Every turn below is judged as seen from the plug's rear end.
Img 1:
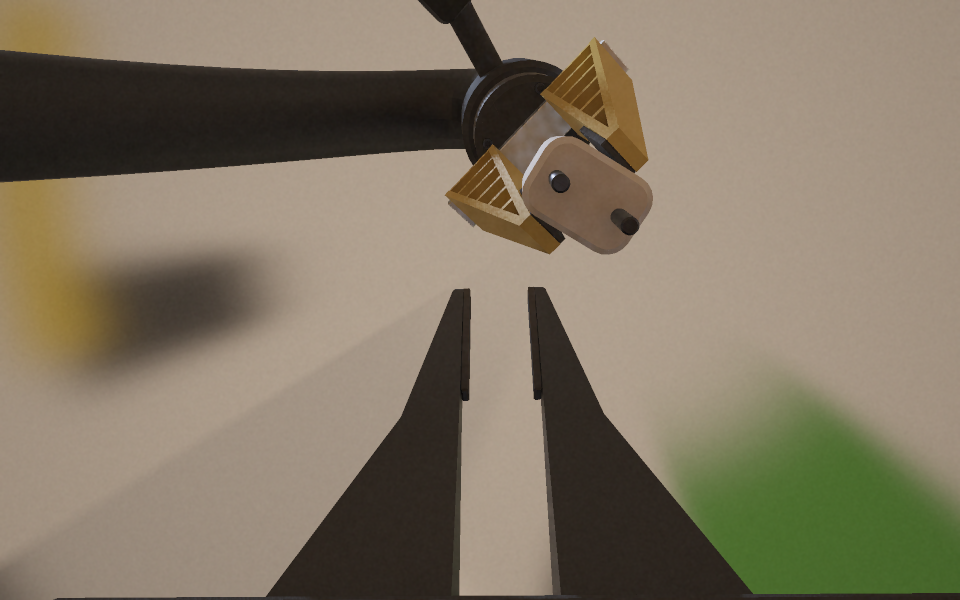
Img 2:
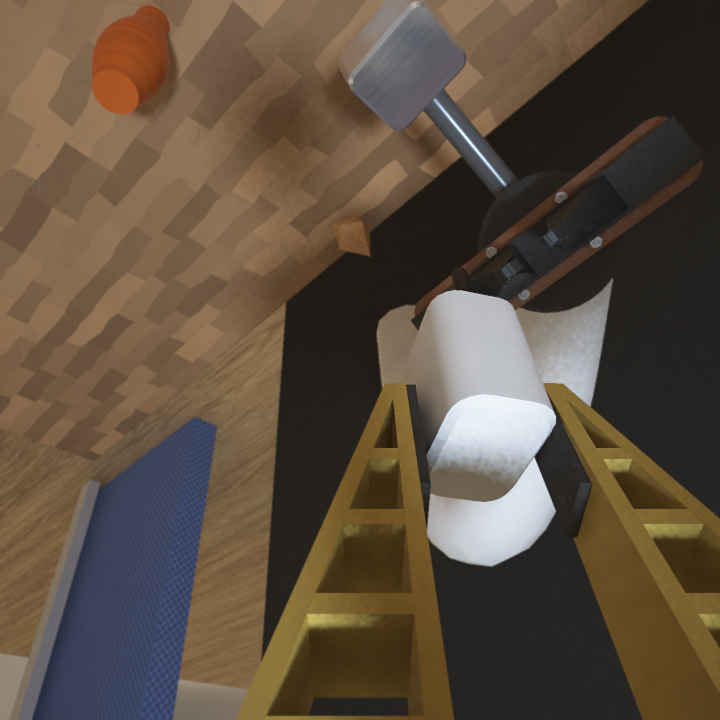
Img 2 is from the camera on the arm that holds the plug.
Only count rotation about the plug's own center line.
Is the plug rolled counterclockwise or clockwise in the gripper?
Clockwise

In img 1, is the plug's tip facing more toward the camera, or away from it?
Toward
